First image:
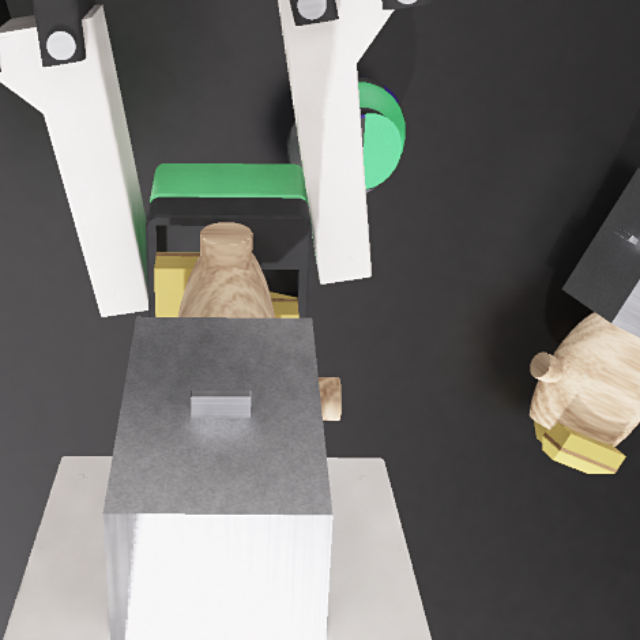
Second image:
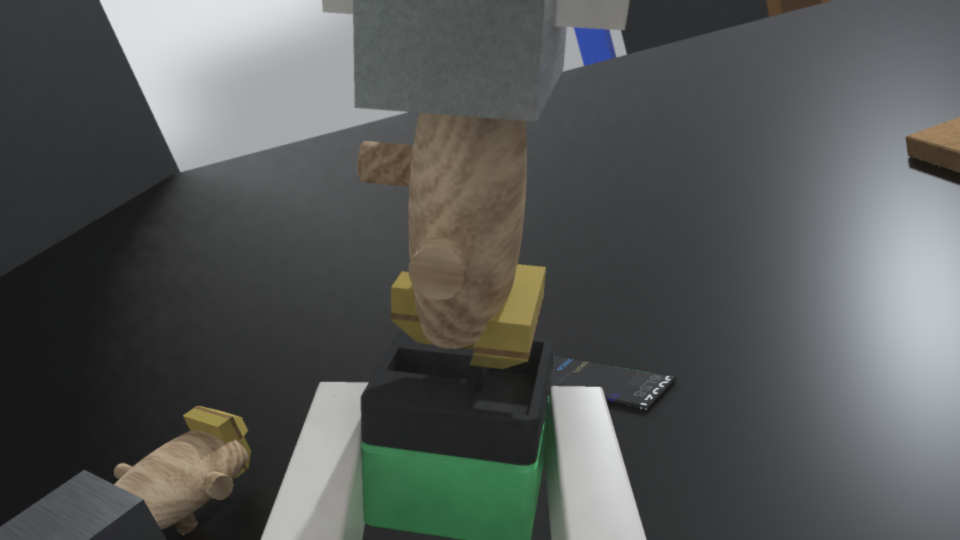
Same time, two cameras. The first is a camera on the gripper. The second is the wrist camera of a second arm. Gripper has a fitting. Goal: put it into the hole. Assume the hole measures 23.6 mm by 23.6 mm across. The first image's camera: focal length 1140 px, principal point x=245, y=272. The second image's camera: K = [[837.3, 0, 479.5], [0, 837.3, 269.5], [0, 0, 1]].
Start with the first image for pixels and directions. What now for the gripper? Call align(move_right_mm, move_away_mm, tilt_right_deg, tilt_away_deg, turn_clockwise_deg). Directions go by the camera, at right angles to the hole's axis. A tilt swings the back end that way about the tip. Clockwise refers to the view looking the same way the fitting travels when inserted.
align(0.0, 0.0, 0, 0, 0)
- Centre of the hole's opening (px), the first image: x=228, y=289
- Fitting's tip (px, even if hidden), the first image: x=227, y=302
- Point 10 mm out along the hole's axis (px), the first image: x=227, y=319
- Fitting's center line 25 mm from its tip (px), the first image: x=225, y=386
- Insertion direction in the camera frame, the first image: [0.00, -0.46, 0.89]
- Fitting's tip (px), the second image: x=464, y=342
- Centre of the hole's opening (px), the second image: x=463, y=367
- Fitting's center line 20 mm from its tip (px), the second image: x=469, y=222
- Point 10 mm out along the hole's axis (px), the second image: x=465, y=310
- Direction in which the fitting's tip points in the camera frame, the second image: [-0.04, 0.92, 0.38]
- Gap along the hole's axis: 4.5 mm
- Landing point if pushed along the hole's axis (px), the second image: x=463, y=367
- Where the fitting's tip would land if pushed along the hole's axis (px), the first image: x=228, y=289
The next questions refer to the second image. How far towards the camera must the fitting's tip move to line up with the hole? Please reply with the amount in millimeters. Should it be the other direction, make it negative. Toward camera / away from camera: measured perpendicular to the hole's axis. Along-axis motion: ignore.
0.0
